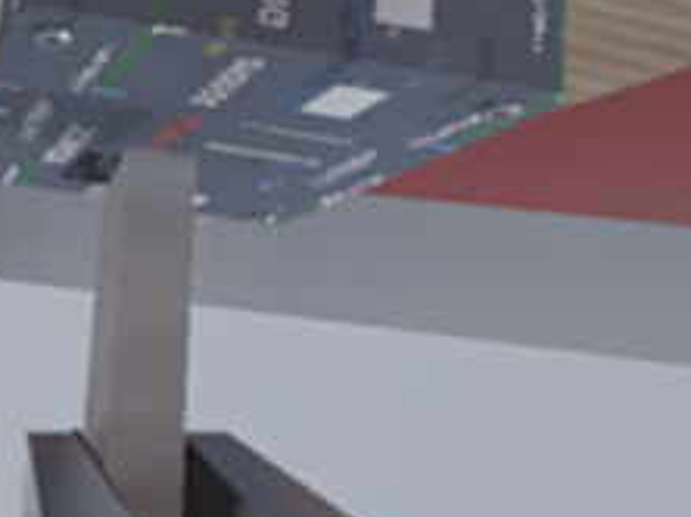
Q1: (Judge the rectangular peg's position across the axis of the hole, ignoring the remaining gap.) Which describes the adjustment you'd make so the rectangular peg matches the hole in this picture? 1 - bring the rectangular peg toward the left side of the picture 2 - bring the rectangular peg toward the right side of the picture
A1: 1
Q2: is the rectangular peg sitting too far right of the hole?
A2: yes
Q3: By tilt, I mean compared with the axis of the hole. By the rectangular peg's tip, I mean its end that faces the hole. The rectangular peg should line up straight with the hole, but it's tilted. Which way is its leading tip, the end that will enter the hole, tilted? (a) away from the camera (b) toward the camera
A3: a
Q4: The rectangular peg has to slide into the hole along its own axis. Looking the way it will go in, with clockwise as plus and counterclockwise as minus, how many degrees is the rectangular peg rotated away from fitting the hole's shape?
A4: -7°
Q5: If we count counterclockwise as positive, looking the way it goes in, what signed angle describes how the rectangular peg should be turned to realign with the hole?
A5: -7°
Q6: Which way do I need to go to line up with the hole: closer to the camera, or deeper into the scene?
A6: Deeper into the scene.
